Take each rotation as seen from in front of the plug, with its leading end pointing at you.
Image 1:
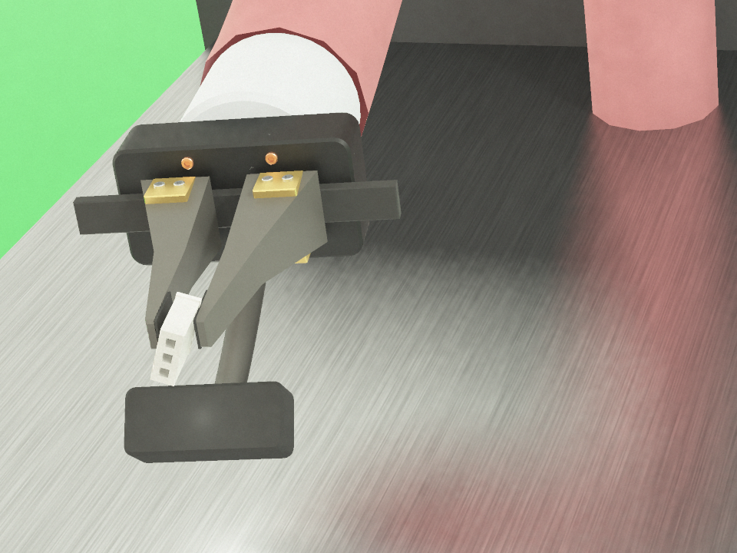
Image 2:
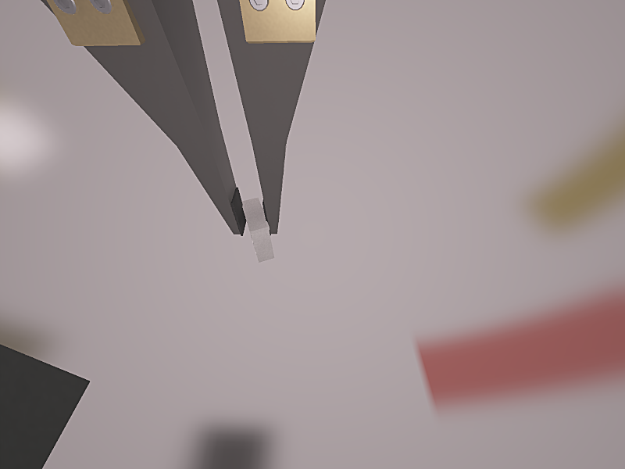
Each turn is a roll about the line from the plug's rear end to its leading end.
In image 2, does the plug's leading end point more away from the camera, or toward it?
away
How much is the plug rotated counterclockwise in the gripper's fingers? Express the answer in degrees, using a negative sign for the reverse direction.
-20
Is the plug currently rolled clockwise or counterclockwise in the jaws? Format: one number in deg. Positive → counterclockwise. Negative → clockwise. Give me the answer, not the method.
-20
